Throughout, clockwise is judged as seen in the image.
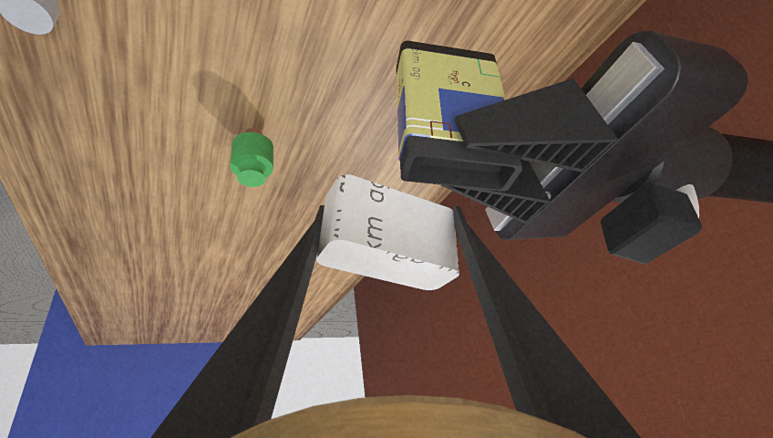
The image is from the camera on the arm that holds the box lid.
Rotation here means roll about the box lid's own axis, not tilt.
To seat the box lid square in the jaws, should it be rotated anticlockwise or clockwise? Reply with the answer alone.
Anticlockwise

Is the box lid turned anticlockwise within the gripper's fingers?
No
